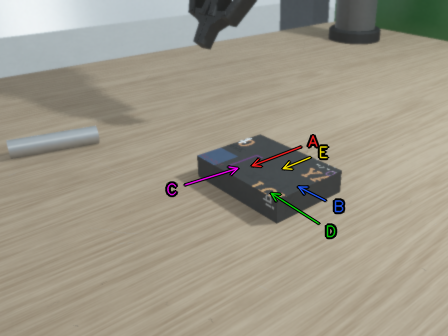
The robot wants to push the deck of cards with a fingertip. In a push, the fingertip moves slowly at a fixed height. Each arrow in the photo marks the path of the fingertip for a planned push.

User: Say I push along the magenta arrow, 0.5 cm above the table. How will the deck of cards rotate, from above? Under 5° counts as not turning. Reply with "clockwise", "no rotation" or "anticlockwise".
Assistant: clockwise

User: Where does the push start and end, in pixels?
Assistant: From (185, 184) to (237, 168)
